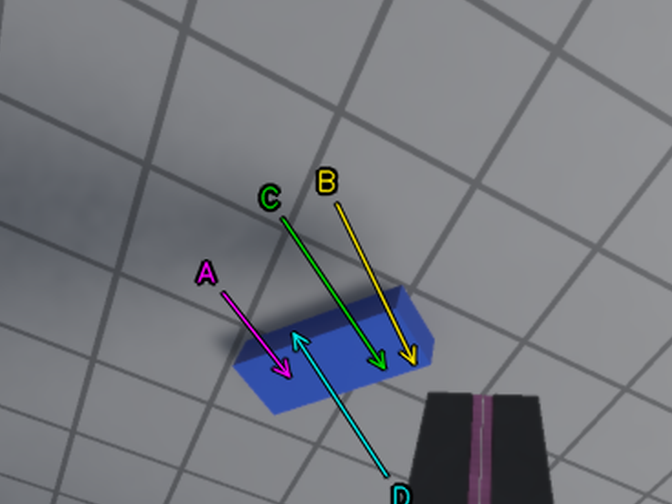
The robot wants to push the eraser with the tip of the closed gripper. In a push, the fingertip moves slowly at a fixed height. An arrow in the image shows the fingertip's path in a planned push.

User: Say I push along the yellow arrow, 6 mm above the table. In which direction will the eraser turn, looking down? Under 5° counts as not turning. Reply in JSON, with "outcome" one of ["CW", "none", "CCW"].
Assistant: {"outcome": "CW"}
